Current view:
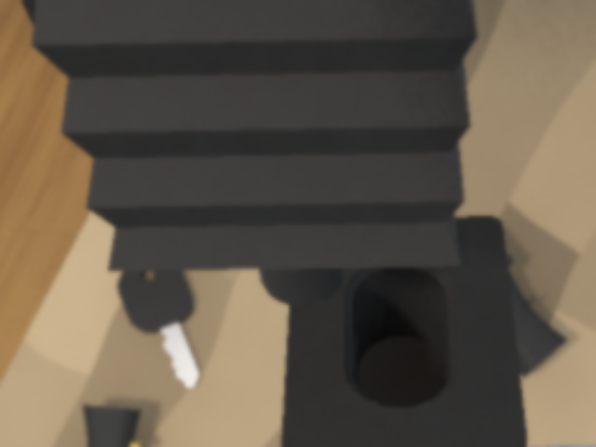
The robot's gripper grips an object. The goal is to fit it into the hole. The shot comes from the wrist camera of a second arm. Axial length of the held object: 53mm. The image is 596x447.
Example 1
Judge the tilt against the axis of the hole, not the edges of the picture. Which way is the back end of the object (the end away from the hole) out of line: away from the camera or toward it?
Away from the camera
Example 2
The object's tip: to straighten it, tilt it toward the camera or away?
Away, by 2°.
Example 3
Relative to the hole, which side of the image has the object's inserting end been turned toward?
Left
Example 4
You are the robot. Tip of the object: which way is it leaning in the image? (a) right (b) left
b
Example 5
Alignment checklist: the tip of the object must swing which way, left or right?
right
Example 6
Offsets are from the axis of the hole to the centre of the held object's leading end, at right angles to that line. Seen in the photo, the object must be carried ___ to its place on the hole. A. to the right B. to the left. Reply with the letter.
A
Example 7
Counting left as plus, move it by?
-6 mm
